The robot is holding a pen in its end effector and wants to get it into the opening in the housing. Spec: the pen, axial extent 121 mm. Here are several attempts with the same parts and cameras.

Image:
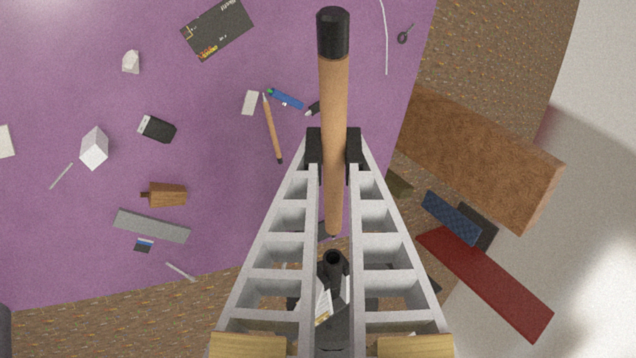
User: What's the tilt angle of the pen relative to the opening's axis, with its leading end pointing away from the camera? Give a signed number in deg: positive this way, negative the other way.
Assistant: 0
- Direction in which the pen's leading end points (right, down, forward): [0.03, 0.56, 0.83]

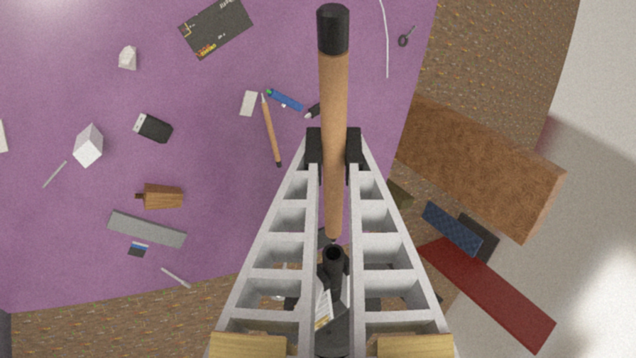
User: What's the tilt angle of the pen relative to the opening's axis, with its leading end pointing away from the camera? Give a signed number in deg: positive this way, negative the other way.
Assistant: 0
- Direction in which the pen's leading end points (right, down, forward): [0.03, 0.59, 0.80]

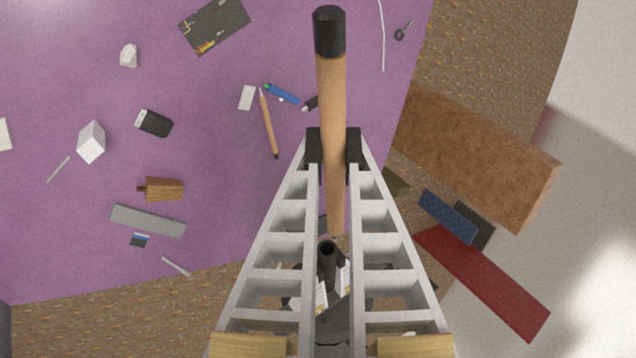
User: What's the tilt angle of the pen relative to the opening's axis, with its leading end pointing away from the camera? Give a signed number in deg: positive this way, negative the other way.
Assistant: -1
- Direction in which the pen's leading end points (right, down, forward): [0.05, 0.57, 0.82]
